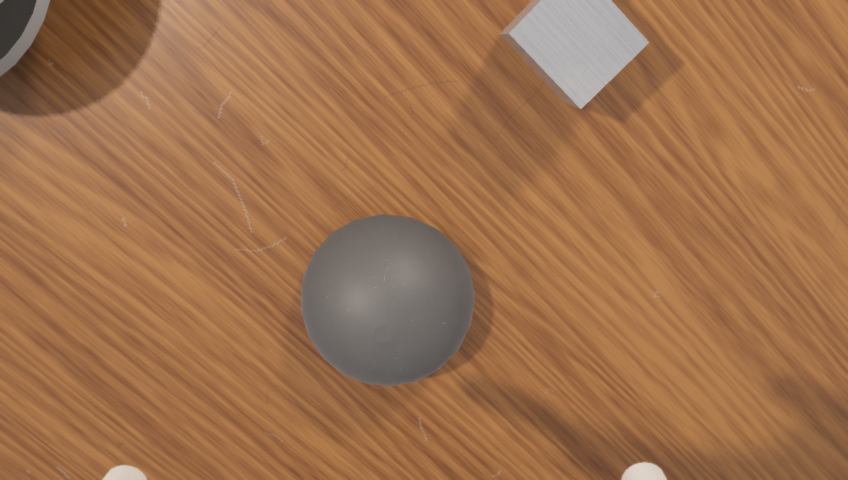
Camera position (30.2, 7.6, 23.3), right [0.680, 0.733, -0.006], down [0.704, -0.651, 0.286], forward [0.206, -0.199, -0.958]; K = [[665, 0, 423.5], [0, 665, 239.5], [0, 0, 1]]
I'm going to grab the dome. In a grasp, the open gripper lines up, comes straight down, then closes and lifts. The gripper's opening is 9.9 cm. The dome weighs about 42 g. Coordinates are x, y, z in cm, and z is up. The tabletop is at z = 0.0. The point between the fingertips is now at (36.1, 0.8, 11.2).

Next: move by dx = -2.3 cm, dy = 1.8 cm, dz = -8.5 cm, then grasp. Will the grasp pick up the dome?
No

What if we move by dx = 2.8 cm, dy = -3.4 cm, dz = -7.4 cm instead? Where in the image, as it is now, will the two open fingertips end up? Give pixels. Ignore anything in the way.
(236, 451) and (530, 449)
